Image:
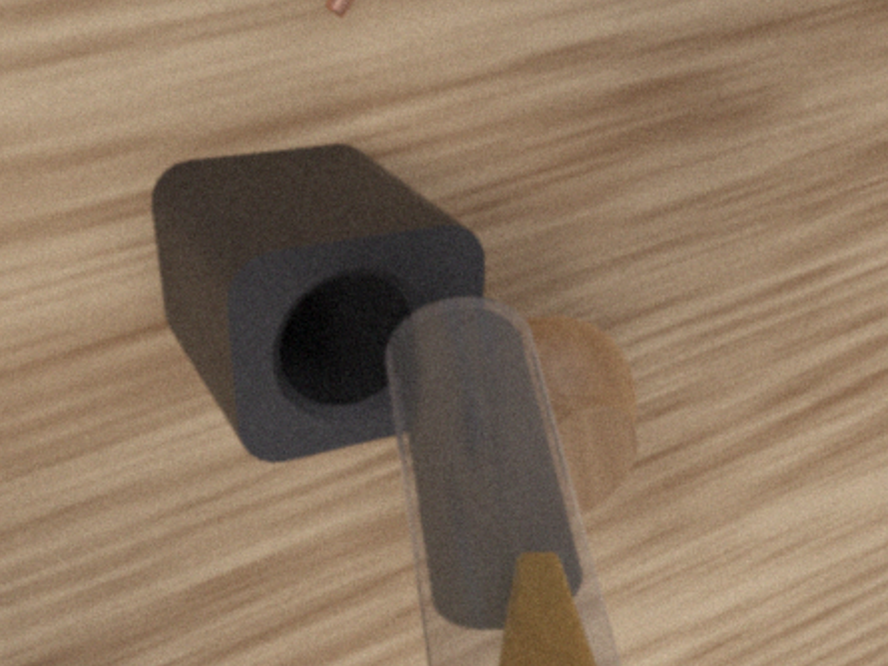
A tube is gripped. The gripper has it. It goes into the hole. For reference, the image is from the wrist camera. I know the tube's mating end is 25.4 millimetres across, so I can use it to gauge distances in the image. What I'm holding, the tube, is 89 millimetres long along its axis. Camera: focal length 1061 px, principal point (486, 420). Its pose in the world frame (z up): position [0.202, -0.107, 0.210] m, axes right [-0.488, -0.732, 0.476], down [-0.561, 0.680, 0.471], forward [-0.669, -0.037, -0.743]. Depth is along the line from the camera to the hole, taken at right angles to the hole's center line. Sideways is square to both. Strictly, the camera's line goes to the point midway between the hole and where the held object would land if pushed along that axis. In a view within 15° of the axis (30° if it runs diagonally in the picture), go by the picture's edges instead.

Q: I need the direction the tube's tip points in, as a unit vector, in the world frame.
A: [0.05, -0.41, -0.91]

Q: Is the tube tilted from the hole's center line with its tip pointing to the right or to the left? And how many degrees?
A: Right, 24 degrees

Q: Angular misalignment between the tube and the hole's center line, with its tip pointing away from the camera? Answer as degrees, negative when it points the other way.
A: -2

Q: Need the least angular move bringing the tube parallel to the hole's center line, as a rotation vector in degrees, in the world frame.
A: [24, 3, 0]

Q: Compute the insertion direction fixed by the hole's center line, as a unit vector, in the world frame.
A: [0.00, 0.00, -1.00]

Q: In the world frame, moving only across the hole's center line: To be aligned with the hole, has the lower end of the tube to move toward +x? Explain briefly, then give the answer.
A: Move to the right ≈ -12.9 mm, along [0.05, -1.00, 0.00]
Move further from the camera ≈ -5.3 mm, along [-1.00, -0.05, 0.00]
x: -12.9 × 0.05 + -5.3 × -1.0 = 4.7 mm
Answer: Yes

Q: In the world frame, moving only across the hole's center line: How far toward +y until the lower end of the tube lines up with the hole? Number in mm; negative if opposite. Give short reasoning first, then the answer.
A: Move to the right ≈ -12.9 mm, along [0.05, -1.00, 0.00]
Move further from the camera ≈ -5.3 mm, along [-1.00, -0.05, 0.00]
y: -12.9 × -1.0 + -5.3 × -0.05 = 13.2 mm
Answer: 13.2

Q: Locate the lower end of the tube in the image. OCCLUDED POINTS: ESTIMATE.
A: (459, 348)

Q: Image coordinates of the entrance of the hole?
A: (353, 346)

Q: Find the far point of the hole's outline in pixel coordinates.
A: (395, 386)

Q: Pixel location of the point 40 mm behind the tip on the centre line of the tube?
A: (497, 536)

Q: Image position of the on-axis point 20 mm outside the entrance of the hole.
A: (399, 397)

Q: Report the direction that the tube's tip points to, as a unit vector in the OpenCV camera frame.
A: [-0.16, -0.74, 0.66]

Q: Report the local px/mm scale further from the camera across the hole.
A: 4.7

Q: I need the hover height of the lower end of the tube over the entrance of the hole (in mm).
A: 15.2 mm

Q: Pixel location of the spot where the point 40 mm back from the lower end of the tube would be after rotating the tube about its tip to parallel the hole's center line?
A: (586, 466)

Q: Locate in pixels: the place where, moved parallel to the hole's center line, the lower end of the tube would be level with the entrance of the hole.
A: (421, 313)

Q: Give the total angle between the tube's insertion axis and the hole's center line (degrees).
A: 24 degrees
